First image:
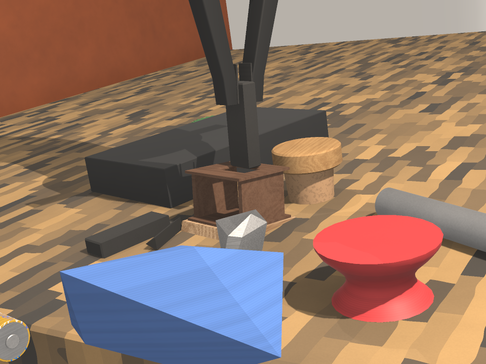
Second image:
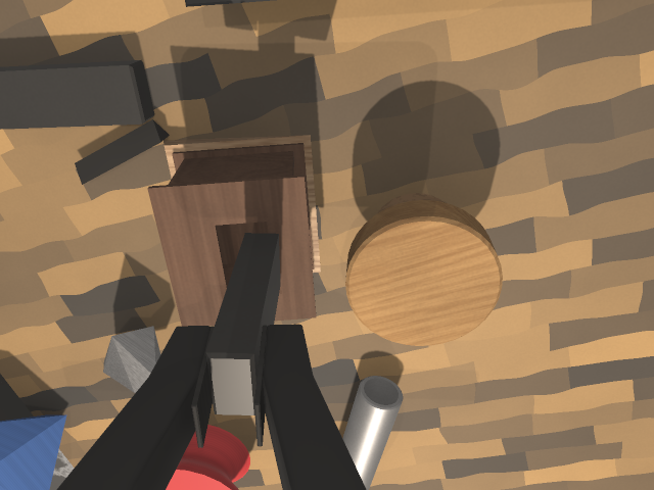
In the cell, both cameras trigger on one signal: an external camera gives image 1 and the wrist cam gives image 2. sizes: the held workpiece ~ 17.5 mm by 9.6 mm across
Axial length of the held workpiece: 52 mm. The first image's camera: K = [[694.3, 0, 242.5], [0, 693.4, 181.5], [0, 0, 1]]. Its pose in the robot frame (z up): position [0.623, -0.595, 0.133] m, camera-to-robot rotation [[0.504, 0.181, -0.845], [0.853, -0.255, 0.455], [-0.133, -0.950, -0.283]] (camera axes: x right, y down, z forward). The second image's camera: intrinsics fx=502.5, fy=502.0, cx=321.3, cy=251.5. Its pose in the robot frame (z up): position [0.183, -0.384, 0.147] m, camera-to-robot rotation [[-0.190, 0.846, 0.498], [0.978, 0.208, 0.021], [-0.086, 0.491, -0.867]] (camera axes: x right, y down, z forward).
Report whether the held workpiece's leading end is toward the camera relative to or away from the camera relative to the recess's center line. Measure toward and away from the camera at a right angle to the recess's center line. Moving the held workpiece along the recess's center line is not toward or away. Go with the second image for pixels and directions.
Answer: toward

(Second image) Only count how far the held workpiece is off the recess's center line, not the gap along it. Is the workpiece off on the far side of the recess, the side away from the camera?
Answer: No

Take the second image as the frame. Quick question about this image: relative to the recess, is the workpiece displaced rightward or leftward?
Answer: It's displaced rightward.

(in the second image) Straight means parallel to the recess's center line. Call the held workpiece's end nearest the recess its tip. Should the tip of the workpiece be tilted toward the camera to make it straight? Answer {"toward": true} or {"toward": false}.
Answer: {"toward": false}

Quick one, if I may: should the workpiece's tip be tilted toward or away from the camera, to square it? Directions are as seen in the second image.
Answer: Away

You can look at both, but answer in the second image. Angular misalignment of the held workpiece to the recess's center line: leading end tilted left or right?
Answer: right

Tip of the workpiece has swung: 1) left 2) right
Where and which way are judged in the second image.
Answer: 2

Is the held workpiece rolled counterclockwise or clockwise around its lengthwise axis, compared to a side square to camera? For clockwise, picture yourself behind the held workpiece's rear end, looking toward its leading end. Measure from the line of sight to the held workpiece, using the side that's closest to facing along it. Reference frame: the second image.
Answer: counterclockwise

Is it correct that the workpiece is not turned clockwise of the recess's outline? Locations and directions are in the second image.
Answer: No
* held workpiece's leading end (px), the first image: [245, 166]
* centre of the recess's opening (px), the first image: [239, 168]
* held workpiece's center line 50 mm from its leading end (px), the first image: [239, 85]
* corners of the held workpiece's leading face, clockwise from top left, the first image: [232, 165], [242, 163], [259, 166], [249, 169]
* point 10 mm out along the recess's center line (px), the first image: [239, 152]
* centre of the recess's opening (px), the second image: [246, 259]
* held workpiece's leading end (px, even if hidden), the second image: [263, 258]
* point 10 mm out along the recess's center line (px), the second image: [242, 277]
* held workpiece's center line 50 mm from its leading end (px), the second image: [234, 381]
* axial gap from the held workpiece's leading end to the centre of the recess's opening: 0.6 mm
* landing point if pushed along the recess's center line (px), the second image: [263, 257]
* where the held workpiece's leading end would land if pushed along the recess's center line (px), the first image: [245, 166]

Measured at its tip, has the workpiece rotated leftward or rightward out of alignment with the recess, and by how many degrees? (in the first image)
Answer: Rightward, 2°

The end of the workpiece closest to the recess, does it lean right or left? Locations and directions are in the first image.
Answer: It leans right.
